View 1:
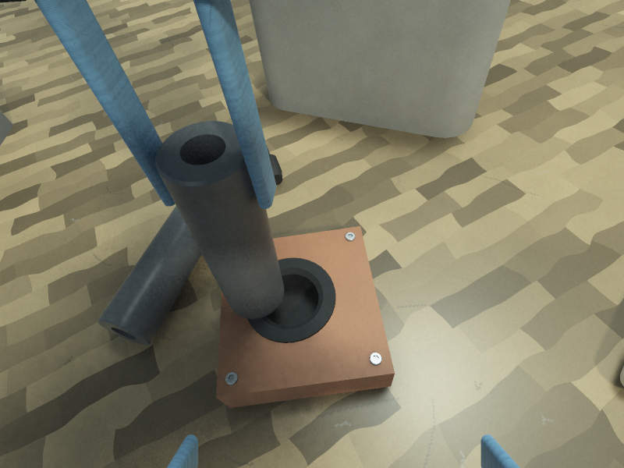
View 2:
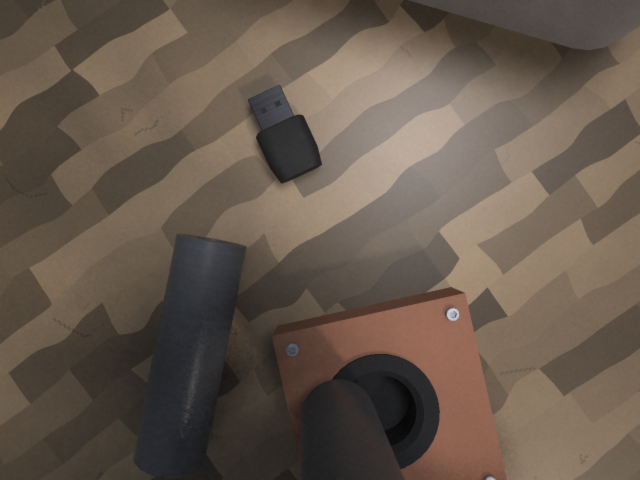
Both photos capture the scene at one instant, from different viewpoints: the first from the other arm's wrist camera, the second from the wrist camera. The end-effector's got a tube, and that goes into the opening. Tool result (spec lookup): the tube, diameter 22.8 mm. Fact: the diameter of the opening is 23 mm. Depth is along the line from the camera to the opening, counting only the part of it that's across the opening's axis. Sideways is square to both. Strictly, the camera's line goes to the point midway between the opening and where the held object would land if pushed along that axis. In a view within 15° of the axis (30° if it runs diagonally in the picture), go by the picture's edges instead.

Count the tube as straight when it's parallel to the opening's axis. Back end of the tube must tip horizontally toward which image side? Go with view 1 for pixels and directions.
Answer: Left
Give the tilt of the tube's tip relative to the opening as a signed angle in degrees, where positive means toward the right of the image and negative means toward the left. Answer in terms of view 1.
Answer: -2.4°
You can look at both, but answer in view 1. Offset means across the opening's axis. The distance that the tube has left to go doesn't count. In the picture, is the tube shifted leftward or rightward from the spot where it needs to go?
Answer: It's shifted leftward.
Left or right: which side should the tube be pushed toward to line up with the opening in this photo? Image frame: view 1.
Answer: right
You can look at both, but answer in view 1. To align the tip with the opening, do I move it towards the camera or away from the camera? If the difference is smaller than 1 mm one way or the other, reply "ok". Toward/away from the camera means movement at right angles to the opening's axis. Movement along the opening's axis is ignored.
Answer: towards
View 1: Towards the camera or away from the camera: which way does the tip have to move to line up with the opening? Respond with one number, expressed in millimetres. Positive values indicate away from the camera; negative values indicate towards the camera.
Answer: -6.6
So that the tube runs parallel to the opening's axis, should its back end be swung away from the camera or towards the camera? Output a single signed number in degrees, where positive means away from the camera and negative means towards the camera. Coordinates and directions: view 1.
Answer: 1.5
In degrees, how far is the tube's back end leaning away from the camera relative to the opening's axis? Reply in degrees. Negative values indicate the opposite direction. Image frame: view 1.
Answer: -1.5
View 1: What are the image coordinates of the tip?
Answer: (255, 291)
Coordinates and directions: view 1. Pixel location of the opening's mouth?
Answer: (289, 296)
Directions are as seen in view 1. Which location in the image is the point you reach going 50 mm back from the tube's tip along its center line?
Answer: (226, 211)
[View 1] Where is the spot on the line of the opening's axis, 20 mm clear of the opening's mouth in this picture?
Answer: (281, 270)
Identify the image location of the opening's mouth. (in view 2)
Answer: (380, 413)
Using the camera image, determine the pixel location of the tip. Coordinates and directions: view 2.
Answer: (337, 416)
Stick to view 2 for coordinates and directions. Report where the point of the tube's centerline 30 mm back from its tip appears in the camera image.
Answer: (347, 461)
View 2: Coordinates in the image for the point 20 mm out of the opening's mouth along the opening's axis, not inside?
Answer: (389, 440)
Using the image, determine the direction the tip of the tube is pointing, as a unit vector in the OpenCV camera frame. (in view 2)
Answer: [-0.05, 0.00, 1.00]
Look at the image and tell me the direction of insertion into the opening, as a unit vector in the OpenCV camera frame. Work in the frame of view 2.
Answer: [0.00, 0.00, 1.00]
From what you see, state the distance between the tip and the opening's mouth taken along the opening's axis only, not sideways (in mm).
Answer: 2.2 mm
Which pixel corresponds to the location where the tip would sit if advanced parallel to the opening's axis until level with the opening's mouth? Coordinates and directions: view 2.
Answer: (337, 413)
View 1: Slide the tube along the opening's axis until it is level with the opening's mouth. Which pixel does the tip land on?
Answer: (256, 294)
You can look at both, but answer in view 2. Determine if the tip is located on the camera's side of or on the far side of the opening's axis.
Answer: camera's side
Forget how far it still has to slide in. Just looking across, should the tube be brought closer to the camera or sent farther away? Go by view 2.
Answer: farther away
